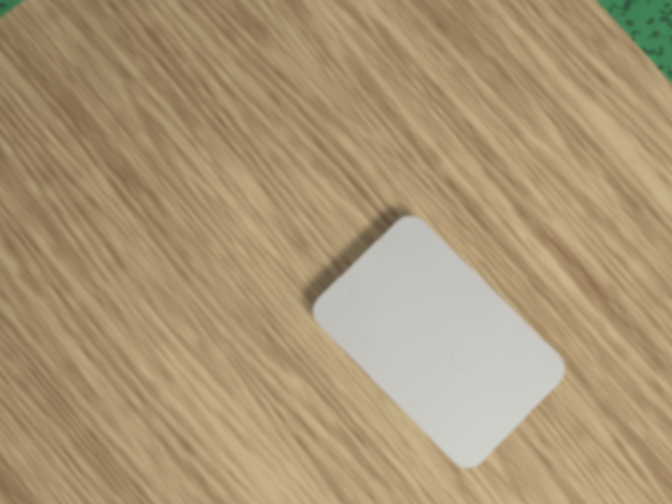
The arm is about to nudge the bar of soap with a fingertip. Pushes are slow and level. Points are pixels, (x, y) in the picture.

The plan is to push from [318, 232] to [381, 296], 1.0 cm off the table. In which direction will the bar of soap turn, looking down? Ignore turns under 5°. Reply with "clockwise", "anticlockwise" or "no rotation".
no rotation
